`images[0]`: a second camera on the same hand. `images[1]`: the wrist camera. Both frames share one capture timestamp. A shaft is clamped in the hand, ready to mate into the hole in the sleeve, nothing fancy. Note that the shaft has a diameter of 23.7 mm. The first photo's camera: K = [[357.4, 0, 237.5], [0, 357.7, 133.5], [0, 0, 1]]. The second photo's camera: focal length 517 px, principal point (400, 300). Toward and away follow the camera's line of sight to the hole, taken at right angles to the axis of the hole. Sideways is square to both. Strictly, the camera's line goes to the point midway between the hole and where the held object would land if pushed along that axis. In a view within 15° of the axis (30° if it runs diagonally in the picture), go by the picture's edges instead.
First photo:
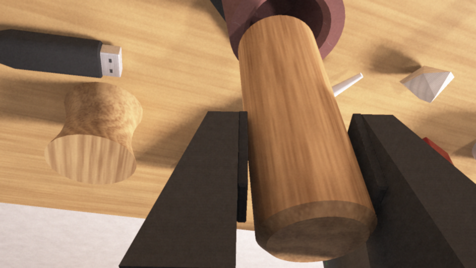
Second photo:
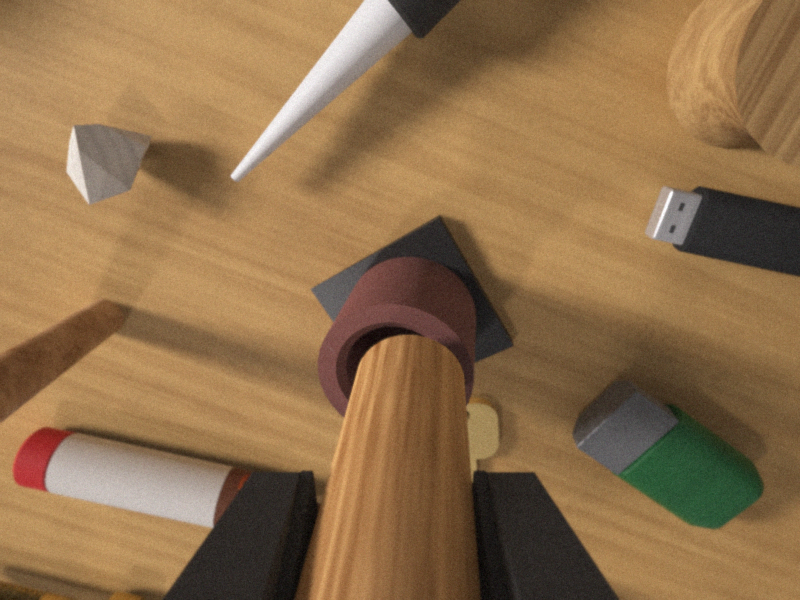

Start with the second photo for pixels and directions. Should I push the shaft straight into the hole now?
No. Swing the shaft's tail end 4.2° left, pivoting on its leading end. Move the shaft 3.7 mm left and 3.4 mm away from the camera. Then slide it straight in.
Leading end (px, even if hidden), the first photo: (275, 46)
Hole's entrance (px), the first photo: (287, 31)
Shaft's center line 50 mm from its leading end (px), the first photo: (304, 180)
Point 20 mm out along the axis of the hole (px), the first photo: (303, 71)
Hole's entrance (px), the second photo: (394, 375)
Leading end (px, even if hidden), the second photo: (410, 377)
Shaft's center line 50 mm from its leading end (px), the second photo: (390, 581)
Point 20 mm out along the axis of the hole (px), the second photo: (378, 430)
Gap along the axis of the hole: 4.0 mm
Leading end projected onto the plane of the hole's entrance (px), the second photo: (412, 367)
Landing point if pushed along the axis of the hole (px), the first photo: (273, 39)
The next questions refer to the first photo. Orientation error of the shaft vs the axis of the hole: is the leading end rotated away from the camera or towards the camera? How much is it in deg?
Away, 1.8°
